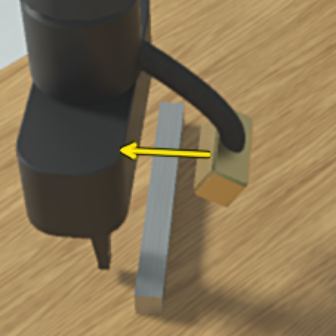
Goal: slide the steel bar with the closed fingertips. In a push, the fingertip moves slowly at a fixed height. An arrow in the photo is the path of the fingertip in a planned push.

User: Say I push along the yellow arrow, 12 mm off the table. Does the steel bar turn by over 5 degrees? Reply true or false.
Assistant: true
